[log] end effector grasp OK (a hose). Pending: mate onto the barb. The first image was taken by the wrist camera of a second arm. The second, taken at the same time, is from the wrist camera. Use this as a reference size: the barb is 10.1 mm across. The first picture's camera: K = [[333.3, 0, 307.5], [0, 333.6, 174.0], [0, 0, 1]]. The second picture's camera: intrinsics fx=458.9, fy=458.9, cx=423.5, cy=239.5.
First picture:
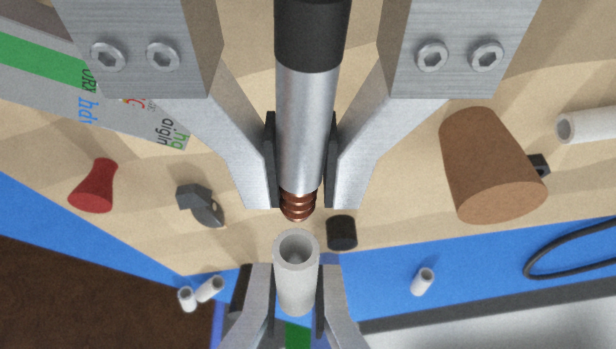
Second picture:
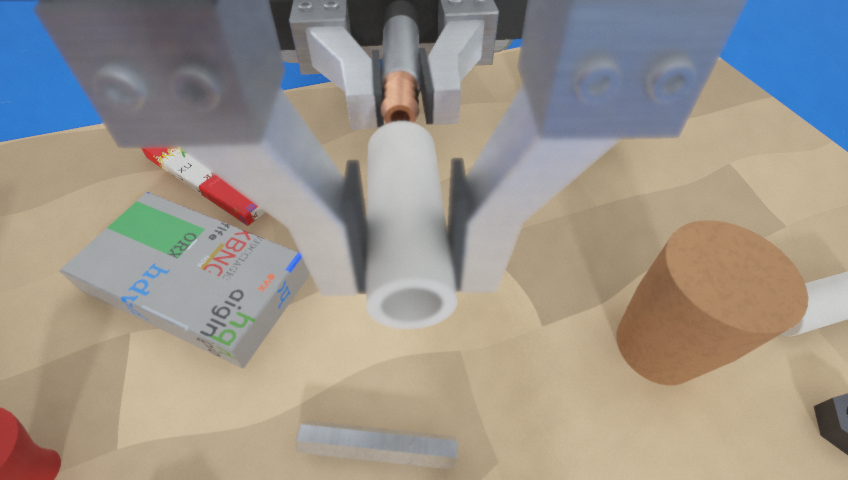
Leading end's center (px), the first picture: (295, 248)
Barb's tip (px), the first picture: (296, 210)
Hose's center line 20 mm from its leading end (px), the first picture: (296, 275)
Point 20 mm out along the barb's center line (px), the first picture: (294, 245)
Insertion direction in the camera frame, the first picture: [0.07, -0.65, -0.76]
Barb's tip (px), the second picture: (400, 118)
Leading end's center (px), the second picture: (401, 149)
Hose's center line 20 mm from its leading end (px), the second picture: (405, 211)
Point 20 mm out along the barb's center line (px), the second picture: (399, 169)
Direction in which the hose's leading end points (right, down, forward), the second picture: [-0.07, -0.75, 0.65]
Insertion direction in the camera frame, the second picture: [-0.03, -0.75, 0.66]
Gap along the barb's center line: 17 mm
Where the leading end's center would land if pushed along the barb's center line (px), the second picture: (401, 107)
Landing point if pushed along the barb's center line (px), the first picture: (298, 219)

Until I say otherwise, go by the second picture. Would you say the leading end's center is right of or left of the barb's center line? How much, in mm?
0 mm

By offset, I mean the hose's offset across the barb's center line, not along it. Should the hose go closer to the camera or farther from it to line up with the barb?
Farther

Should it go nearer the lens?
No

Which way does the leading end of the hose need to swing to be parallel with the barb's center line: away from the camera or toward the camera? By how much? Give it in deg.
0°

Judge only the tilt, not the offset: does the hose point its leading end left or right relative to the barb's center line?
Left

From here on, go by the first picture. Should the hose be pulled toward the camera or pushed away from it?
pushed

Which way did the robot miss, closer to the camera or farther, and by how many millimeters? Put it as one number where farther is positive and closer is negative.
-3 mm
